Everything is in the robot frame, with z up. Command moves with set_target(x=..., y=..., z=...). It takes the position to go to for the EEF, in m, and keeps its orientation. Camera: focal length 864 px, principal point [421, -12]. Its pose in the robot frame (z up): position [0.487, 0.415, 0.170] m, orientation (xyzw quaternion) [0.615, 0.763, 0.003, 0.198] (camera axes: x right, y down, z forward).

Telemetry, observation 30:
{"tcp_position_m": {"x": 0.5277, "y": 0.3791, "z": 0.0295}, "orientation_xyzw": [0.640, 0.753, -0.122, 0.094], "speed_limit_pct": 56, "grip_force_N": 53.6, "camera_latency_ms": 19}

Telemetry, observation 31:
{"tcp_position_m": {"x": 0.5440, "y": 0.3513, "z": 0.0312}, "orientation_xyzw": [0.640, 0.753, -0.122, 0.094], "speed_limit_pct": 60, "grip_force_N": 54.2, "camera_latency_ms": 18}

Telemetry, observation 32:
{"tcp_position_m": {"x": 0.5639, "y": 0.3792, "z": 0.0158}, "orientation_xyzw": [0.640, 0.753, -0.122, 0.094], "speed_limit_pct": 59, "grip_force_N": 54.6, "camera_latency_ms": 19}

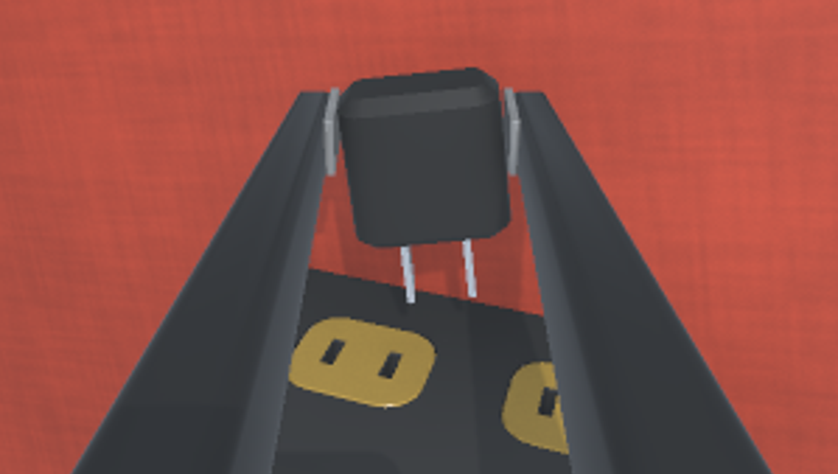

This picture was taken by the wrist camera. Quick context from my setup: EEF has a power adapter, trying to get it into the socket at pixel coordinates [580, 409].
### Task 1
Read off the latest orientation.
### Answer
[0.640, 0.753, -0.122, 0.094]
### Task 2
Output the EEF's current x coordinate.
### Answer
0.5639
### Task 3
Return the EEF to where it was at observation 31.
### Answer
set_target(x=0.5440, y=0.3513, z=0.0312)
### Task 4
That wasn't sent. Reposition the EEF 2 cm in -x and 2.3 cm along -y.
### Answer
set_target(x=0.5439, y=0.3562, z=0.0158)
